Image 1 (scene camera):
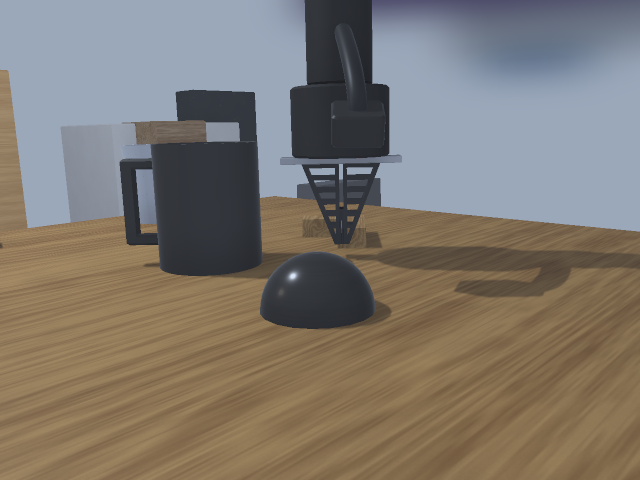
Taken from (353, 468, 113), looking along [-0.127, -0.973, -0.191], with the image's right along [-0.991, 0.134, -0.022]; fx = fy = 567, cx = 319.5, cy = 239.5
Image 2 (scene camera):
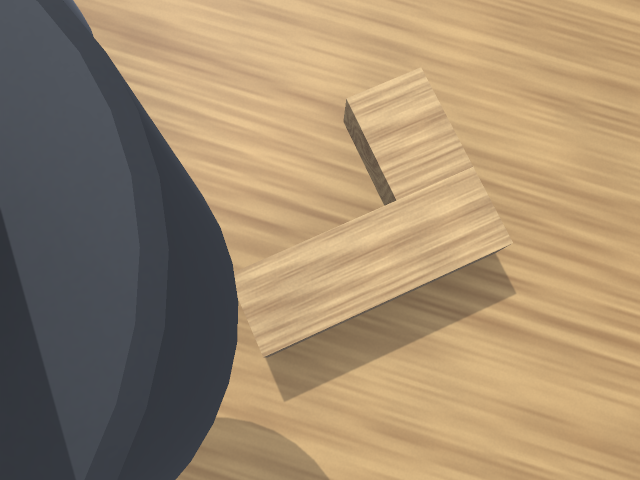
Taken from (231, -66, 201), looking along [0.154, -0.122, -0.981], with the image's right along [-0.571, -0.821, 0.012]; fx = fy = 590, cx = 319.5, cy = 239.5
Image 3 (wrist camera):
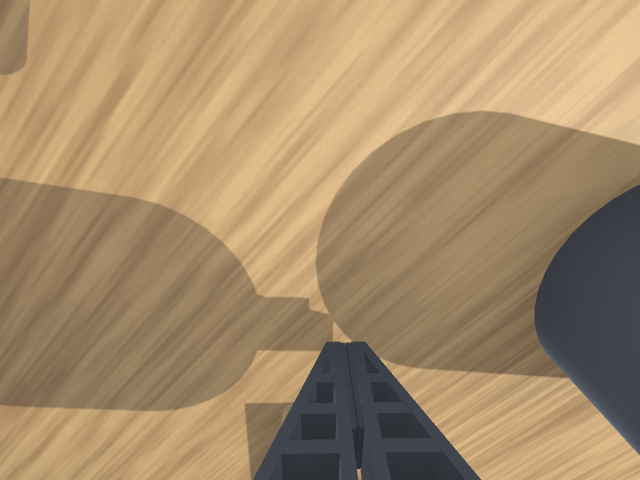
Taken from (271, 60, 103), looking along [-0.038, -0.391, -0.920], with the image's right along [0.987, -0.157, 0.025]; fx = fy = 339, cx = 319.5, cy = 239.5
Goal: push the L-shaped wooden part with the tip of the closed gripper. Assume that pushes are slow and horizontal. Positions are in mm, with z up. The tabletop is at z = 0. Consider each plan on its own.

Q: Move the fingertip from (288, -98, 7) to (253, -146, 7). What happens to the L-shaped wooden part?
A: It slides, and turns clockwise by about 40° (seen from above).

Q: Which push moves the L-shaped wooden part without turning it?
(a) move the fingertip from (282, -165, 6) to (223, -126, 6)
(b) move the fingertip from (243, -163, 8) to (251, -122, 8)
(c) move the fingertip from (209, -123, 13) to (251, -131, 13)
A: (b)

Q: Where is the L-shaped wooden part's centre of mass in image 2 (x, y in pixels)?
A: (380, 225)

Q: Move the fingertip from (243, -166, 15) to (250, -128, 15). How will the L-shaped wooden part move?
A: It slides along with almost no turn.

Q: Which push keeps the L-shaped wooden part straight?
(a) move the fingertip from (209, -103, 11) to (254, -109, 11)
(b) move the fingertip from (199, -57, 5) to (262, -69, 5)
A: (a)

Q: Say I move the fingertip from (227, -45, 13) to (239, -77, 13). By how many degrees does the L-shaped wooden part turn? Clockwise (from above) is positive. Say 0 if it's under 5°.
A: 12

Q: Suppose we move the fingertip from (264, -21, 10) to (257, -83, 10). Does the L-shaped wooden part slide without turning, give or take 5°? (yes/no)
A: yes

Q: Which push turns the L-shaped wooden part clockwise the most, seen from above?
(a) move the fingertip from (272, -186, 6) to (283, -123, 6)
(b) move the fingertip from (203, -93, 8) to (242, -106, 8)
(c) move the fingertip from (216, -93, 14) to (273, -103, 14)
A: (c)
